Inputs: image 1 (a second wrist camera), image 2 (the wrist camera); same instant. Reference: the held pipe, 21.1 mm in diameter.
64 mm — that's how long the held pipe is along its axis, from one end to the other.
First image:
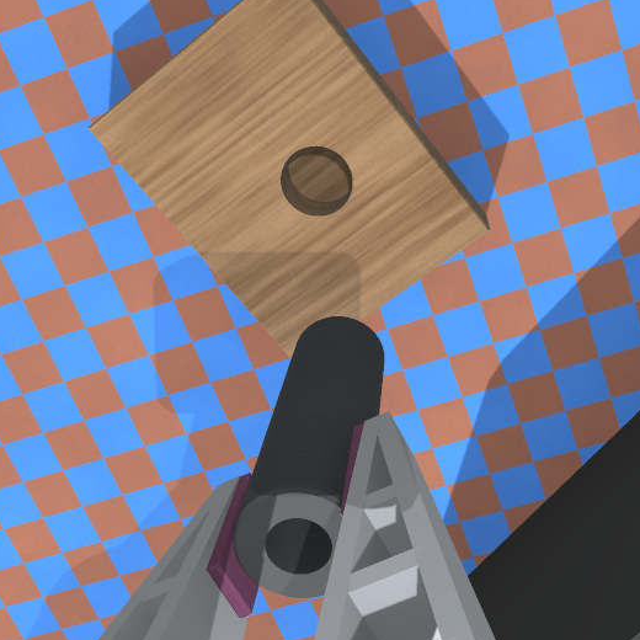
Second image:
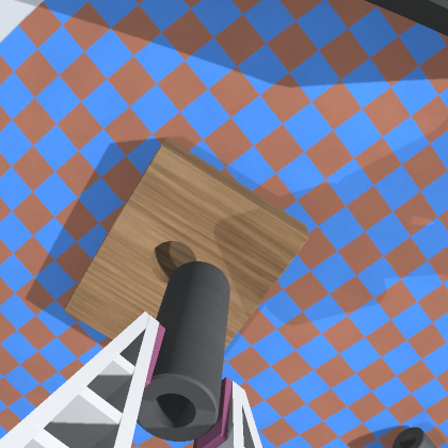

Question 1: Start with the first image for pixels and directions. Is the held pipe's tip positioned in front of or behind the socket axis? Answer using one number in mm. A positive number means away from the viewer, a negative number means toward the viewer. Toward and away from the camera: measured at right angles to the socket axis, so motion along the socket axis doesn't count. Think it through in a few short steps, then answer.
The first image: tip at (339, 357), socket at (316, 181)
The second image: tip at (198, 289), socket at (173, 263)
Let g be the gap along the axis, d the offset away from the first image's camera, and s the offset to the right in the first image
s ≈ 20.3 mm
In the first image it looks 34.3 mm out along the axis: 0.28 g + 0.95 d - 0.14 s = 34.3
In the second image it looks 5.8 mm out along the axis: 0.43 g - 0.31 d - 0.85 s = 5.8
Solving: g = 67.5 mm, d = 19.2 mm
=> 19.2
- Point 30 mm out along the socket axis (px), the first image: (302, 210)
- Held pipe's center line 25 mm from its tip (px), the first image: (327, 414)
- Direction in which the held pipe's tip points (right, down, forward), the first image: [0.02, -0.30, 0.95]
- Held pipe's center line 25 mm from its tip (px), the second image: (190, 327)
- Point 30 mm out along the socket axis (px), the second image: (163, 292)
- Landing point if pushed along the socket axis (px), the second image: (213, 221)
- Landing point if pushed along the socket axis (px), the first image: (361, 258)
